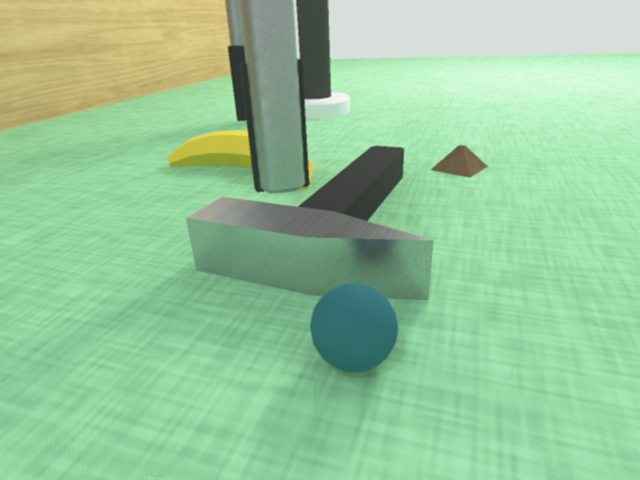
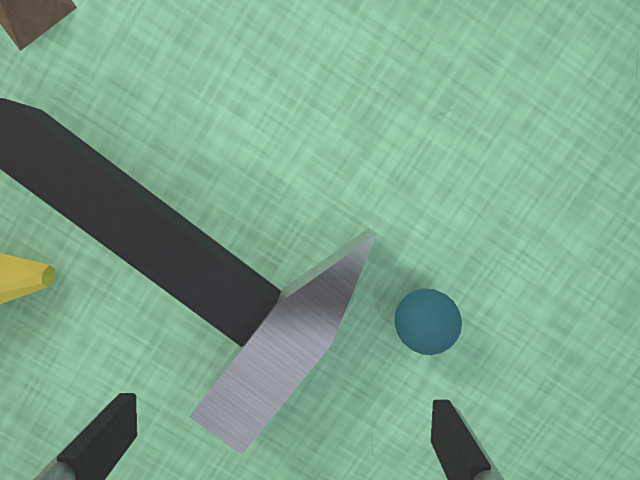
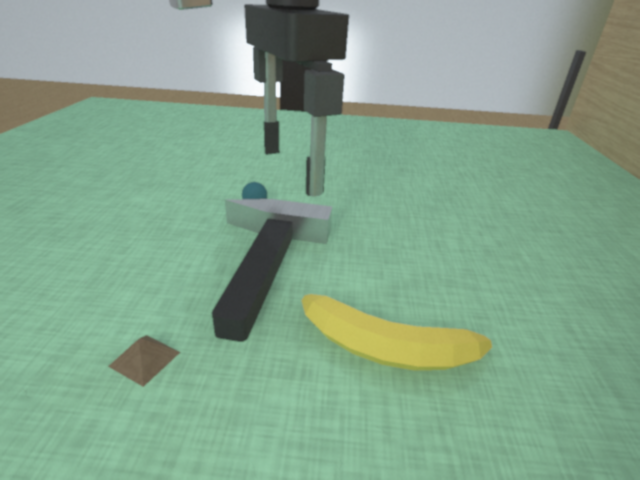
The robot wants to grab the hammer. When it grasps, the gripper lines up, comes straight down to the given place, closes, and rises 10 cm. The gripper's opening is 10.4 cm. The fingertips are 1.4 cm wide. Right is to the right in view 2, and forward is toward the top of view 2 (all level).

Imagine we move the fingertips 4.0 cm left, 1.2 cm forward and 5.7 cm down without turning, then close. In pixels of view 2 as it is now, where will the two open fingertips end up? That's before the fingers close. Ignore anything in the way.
(103, 330) and (318, 335)

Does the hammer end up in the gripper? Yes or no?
No

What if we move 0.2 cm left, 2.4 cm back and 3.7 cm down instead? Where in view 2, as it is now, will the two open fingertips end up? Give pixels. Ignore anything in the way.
(171, 421) and (403, 426)
